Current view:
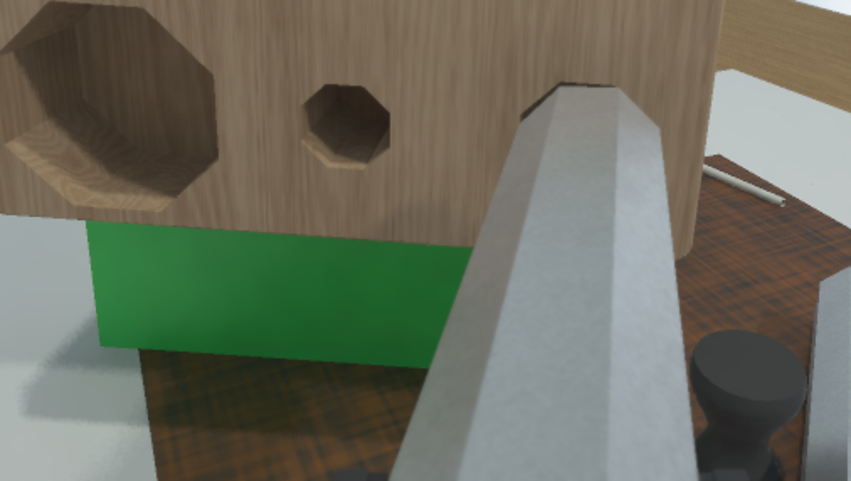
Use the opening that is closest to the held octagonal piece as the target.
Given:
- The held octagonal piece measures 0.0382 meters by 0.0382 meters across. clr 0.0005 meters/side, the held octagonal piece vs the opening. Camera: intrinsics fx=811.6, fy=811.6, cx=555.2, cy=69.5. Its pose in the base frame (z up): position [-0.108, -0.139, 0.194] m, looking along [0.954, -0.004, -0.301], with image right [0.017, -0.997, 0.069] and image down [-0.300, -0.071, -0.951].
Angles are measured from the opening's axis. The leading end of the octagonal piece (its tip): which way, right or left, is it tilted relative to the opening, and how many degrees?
Right, 4°
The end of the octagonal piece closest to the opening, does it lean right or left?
It leans right.
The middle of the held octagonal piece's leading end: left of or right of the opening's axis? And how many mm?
Right, 1.8 mm
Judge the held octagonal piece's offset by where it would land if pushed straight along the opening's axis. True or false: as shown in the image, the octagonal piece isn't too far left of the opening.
True
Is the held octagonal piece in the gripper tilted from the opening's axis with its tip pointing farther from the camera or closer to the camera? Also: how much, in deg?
Farther, 1 deg
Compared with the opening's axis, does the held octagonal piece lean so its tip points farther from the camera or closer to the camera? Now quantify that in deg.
Farther, 1 deg
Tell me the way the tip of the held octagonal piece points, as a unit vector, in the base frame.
[1.00, -0.07, -0.01]
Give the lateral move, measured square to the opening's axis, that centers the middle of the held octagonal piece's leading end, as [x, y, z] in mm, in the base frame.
[0.0, 0.9, -7.5]
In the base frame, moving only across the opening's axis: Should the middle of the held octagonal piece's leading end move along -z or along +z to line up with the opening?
-z
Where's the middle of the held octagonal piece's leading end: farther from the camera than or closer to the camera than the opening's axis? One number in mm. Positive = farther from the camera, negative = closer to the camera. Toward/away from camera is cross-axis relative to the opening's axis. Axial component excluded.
-7.3
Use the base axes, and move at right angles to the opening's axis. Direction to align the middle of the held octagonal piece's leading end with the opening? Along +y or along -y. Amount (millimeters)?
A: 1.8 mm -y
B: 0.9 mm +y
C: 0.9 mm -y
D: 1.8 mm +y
B
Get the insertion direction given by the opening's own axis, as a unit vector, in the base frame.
[1.00, 0.00, 0.00]
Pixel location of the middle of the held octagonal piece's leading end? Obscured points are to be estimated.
[588, 151]
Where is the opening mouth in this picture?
[582, 144]
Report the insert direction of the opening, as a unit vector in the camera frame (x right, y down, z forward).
[0.02, -0.30, 0.95]
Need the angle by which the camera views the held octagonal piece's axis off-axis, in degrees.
22 deg
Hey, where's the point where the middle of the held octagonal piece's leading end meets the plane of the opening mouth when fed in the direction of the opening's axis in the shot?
[587, 121]
